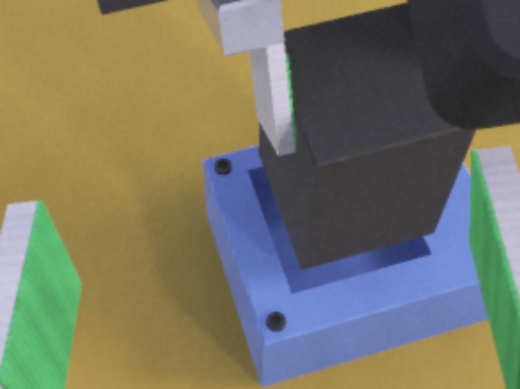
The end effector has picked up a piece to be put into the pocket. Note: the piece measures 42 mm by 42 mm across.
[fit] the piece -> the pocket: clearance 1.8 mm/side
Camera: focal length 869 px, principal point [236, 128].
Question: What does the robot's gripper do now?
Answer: It's lined up and straight, so guide it straight in.

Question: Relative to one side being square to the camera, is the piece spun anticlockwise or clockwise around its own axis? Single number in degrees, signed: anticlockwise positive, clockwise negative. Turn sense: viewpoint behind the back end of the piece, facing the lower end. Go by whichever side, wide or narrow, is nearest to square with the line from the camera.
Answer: +30

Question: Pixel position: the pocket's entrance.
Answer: [336, 210]

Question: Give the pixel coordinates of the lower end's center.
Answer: [343, 193]

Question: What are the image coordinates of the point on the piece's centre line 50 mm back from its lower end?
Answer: [362, 99]

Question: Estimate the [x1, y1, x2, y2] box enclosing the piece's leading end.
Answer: [260, 125, 431, 268]

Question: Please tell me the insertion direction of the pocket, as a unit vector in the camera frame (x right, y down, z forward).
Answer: [0.01, 0.56, 0.83]

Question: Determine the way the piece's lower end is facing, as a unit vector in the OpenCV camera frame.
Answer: [0.00, 0.55, 0.83]

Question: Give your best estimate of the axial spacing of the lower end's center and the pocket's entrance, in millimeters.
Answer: 10 mm

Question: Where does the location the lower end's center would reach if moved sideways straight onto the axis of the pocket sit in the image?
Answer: [339, 194]

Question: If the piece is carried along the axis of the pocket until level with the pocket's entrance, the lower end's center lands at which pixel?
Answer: [340, 209]
